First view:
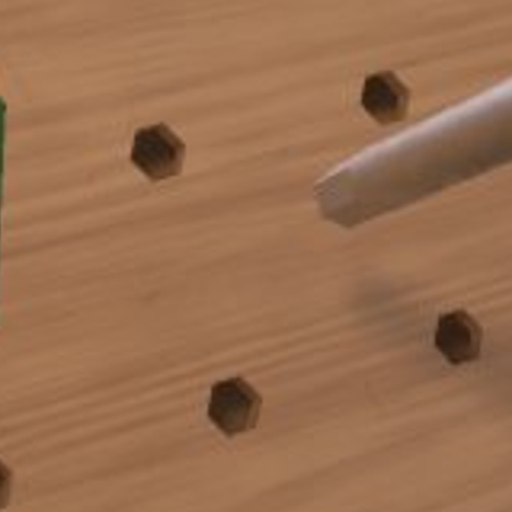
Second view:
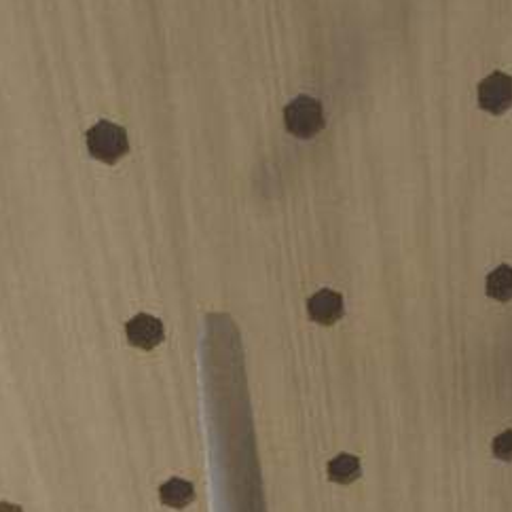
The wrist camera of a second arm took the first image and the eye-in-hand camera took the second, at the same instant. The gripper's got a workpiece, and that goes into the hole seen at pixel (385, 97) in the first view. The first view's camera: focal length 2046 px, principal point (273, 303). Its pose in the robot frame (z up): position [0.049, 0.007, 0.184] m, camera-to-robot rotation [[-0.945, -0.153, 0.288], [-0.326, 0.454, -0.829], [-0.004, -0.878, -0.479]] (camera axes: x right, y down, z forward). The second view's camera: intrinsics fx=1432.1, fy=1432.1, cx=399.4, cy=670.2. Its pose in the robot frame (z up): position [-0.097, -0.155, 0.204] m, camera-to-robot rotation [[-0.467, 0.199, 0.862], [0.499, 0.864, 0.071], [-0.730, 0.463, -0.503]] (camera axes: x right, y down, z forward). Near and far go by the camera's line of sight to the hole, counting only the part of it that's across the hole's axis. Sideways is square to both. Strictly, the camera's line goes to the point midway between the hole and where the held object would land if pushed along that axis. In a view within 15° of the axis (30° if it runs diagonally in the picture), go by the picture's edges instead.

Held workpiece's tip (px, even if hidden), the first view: (340, 197)
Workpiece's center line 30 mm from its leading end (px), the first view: (467, 140)
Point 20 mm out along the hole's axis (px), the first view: (458, 58)
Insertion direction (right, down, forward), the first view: [-0.42, 0.16, 0.90]
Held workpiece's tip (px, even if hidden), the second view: (216, 330)
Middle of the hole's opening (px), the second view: (107, 142)
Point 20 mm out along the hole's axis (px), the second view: (105, 180)
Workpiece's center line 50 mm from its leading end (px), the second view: (234, 475)
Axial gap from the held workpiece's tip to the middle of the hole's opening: 25.4 mm
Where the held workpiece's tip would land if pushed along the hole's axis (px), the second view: (210, 272)
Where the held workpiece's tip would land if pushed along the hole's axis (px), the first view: (253, 237)
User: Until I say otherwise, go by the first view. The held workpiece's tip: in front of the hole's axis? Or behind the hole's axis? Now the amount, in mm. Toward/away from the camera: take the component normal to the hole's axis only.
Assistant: In front, 27.3 mm
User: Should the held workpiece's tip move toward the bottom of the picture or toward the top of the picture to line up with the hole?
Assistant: Up
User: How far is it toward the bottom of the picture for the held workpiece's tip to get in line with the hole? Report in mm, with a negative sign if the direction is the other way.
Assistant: -8.9
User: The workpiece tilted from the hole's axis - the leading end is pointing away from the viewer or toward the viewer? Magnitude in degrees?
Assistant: 0°
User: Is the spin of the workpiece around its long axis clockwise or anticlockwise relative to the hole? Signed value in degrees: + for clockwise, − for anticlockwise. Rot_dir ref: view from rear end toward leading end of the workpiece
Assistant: -23
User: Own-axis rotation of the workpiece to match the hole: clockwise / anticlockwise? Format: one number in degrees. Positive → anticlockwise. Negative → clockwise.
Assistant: -23
